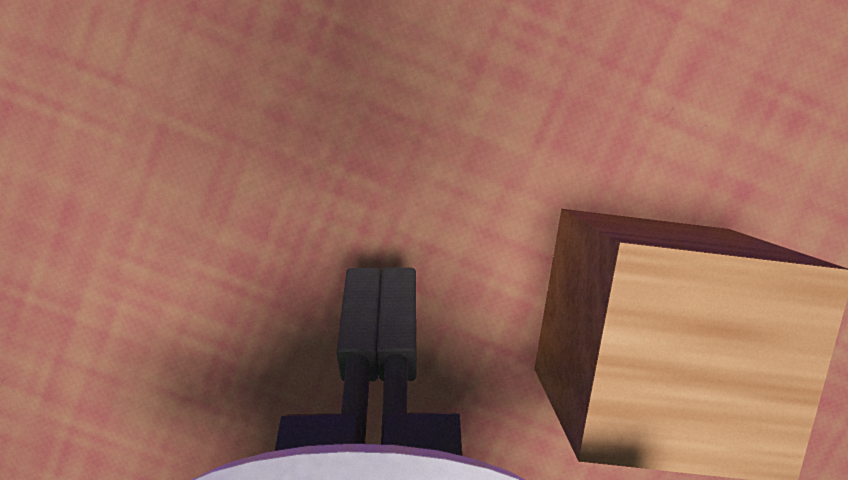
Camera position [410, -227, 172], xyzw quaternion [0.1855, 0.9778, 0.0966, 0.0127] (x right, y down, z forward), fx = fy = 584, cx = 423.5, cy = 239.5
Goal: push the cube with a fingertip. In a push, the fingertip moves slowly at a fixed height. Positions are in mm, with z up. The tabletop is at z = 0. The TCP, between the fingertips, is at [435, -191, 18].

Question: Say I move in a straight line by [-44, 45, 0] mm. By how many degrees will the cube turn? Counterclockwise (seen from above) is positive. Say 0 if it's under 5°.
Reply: 31
